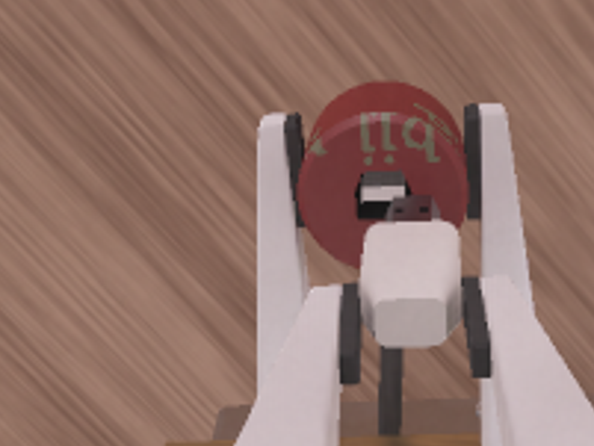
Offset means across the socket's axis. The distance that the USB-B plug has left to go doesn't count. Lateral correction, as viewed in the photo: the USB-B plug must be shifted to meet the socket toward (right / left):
Left

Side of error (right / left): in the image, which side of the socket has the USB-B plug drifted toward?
Right

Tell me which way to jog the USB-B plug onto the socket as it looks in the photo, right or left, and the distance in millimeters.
Left, 5 millimeters

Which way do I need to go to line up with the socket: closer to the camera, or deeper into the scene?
Closer to the camera.
